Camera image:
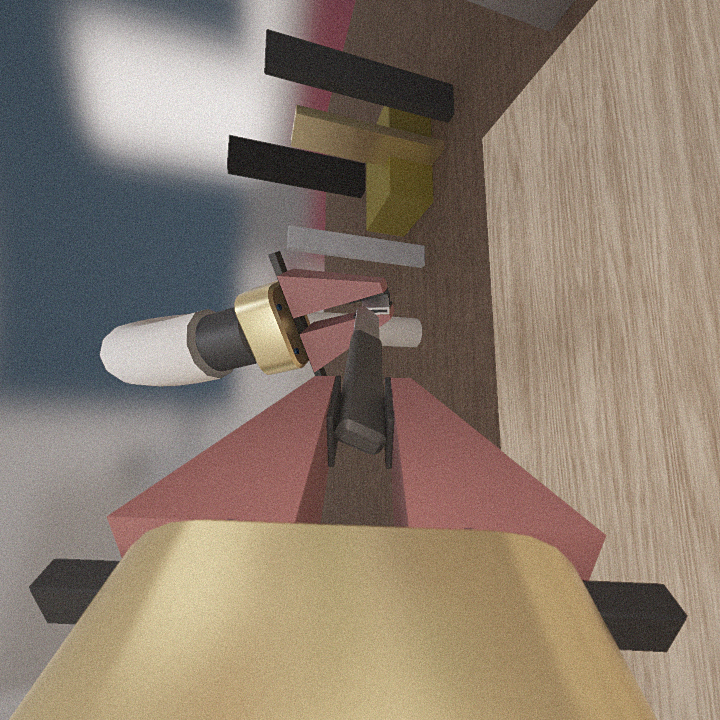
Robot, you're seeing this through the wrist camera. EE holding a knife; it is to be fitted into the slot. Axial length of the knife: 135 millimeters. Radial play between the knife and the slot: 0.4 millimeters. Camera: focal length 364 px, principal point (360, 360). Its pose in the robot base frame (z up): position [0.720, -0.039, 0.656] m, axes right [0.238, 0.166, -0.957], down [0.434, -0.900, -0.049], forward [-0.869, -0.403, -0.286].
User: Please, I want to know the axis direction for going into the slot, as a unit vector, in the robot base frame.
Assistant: [-0.96, 0.00, -0.28]

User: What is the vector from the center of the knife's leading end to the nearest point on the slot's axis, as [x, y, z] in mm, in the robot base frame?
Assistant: [1.5, -2.6, -5.0]

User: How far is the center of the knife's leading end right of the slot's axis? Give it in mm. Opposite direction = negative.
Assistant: -5

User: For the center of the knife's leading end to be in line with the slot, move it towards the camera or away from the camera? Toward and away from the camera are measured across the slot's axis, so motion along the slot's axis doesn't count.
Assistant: away

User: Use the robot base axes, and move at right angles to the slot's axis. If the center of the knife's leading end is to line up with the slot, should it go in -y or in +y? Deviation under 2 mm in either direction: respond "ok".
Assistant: -y

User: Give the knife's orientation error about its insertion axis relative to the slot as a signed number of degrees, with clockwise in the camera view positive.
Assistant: 29°

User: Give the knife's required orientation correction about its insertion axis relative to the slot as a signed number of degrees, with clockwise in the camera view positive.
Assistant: -29°

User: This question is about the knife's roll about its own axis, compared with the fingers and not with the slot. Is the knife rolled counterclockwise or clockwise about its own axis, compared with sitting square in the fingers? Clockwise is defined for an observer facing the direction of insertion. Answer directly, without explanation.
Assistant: clockwise

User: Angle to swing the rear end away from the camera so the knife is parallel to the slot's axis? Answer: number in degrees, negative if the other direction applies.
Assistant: 0

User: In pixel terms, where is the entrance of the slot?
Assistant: (375, 311)

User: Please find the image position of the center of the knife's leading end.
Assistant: (368, 309)

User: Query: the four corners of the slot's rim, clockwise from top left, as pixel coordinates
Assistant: (364, 309), (387, 309), (387, 312), (364, 313)

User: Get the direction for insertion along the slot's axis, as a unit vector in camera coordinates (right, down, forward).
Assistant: [0.04, -0.40, 0.91]

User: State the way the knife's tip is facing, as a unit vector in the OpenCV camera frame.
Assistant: [0.04, -0.40, 0.91]

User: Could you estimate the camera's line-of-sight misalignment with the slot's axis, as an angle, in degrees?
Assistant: 16 degrees

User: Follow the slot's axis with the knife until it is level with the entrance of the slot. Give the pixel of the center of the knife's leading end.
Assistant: (368, 305)

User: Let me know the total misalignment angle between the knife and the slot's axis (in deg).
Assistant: 0 degrees
